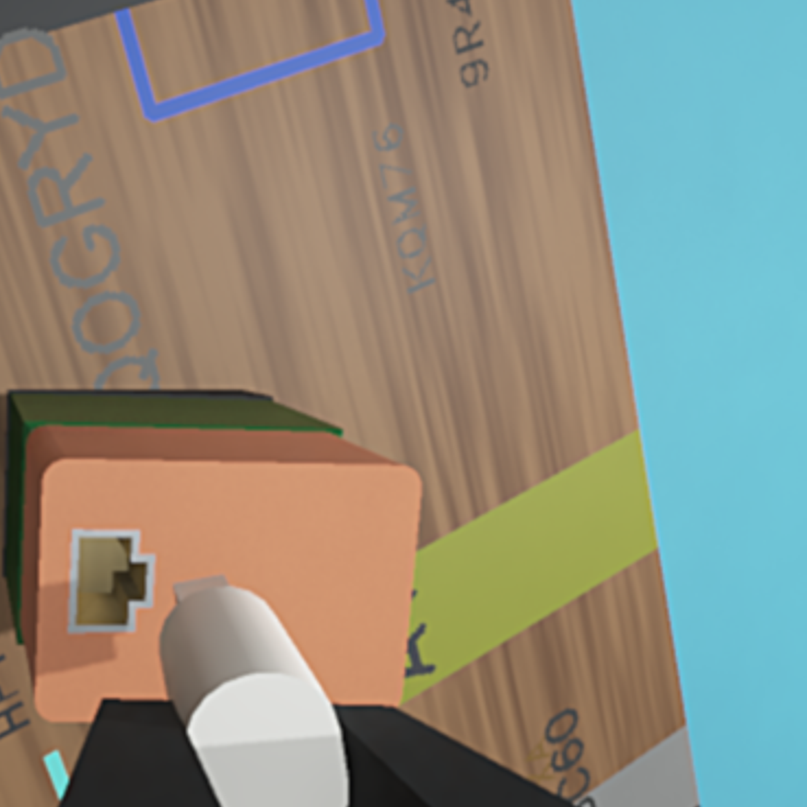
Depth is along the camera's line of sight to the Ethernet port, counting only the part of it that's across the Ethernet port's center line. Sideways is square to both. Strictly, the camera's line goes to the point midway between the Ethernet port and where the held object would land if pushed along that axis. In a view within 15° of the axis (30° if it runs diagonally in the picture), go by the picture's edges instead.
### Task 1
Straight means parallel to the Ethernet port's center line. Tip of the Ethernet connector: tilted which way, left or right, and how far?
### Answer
5° to the right
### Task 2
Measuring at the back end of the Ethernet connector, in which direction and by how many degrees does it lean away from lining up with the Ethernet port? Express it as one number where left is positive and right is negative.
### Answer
+5°
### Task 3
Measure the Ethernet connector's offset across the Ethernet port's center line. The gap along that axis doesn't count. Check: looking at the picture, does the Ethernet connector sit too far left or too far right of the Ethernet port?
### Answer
Too far right
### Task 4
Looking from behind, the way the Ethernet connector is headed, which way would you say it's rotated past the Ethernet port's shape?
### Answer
Counterclockwise.
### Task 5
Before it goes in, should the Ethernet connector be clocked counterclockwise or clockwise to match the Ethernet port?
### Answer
clockwise
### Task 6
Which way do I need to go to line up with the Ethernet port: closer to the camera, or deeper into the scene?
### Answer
Closer to the camera.
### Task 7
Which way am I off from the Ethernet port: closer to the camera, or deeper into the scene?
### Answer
Deeper into the scene.
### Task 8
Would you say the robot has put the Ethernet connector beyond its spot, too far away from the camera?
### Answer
Yes
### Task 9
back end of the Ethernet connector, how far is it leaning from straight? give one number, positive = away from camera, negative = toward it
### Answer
-4°
